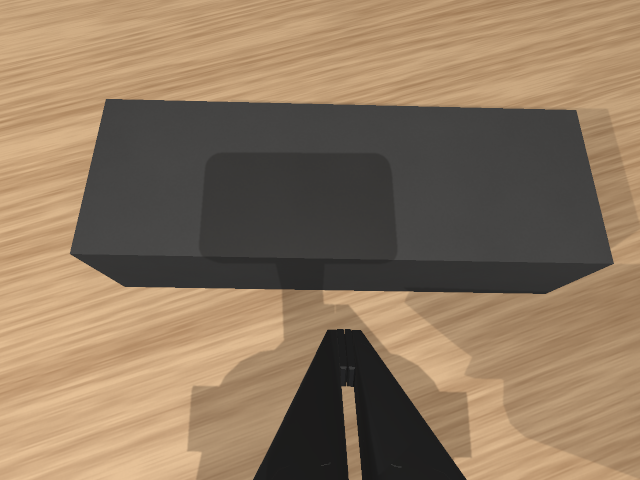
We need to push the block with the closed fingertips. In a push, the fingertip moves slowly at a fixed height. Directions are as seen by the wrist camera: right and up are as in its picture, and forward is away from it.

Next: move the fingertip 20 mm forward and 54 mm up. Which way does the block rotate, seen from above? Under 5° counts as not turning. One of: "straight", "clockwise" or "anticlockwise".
straight

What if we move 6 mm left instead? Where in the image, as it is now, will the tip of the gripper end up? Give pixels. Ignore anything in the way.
(325, 337)
